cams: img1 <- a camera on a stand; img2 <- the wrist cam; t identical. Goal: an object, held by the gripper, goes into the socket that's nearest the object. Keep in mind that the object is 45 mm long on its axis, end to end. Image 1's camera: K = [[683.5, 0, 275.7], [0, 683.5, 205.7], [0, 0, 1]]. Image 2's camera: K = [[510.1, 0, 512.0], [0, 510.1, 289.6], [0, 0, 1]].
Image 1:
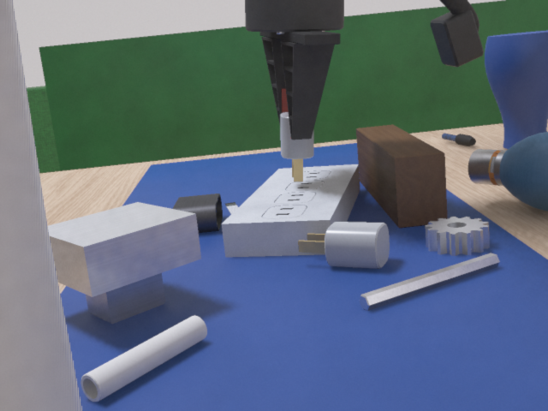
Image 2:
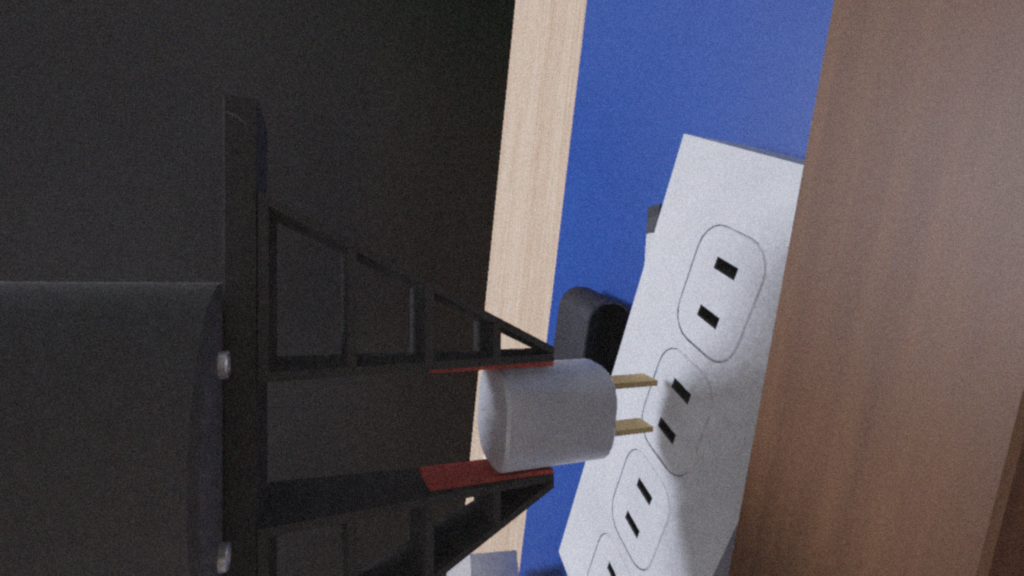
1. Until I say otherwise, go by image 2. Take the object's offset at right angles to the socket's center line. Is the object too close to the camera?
No.
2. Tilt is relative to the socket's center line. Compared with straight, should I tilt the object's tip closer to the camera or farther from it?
Closer to the camera.
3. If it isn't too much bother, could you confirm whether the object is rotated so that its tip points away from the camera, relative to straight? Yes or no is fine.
Yes
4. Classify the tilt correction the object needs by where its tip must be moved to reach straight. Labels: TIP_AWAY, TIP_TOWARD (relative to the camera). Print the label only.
TIP_TOWARD
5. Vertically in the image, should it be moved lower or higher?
Lower
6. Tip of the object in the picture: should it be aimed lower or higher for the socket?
lower
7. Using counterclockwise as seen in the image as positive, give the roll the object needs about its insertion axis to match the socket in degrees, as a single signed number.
-16
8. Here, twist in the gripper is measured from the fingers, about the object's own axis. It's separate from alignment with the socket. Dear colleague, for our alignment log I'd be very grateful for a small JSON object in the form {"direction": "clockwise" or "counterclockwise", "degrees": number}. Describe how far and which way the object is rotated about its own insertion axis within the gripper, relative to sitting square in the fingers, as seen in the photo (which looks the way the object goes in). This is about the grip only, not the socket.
{"direction": "clockwise", "degrees": 8}
